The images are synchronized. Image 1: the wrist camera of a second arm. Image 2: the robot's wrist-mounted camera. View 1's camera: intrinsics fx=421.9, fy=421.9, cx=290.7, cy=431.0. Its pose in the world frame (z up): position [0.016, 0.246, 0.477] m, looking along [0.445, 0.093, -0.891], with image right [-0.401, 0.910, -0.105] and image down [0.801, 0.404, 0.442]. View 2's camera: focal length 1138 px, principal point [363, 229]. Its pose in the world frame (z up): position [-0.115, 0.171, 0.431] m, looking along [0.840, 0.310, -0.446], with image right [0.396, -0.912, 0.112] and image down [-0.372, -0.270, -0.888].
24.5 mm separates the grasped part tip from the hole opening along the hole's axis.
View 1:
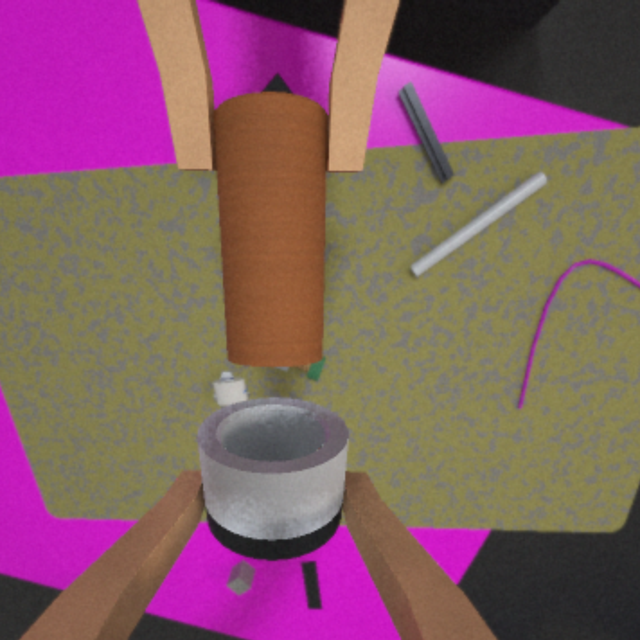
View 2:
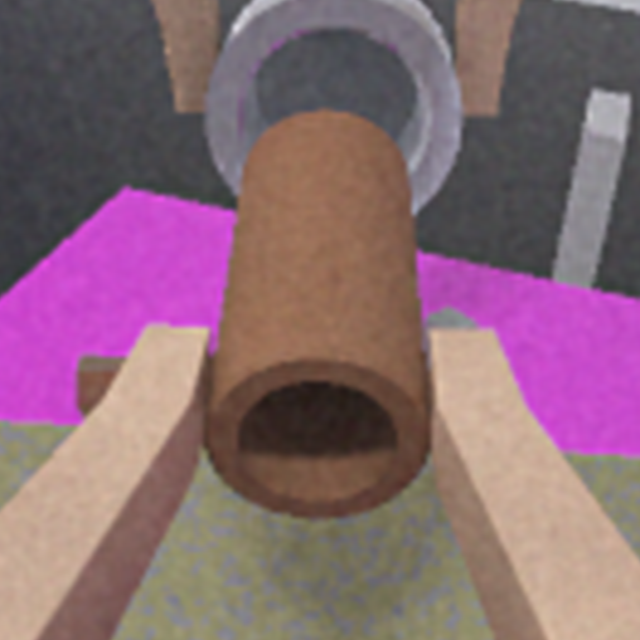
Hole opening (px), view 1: [273, 429]
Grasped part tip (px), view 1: [275, 357]
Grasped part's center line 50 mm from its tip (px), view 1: [272, 183]
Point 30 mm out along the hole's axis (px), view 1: [272, 346]
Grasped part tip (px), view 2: [326, 186]
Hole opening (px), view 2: [333, 120]
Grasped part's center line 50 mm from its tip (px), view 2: [320, 363]
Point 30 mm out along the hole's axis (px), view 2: [329, 172]
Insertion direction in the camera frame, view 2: [0.00, -0.39, 0.92]
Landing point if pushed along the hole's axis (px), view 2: [330, 143]
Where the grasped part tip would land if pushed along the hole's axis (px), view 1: [276, 423]
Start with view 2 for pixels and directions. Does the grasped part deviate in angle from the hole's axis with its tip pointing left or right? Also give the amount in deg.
Left, 2 deg
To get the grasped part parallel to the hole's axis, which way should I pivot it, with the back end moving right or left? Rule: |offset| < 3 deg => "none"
none
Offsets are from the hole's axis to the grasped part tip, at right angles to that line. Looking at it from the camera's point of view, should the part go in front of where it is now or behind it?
front
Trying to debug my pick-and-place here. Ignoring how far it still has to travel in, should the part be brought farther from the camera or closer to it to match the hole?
Closer
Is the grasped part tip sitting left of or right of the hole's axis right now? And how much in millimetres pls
Left, 0.3 mm
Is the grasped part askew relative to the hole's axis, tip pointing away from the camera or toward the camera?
Toward
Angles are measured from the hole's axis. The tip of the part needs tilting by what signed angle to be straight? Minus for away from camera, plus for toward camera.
-10°
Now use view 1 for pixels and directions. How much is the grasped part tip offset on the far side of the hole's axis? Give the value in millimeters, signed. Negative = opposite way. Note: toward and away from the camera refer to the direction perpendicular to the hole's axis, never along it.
+4.7
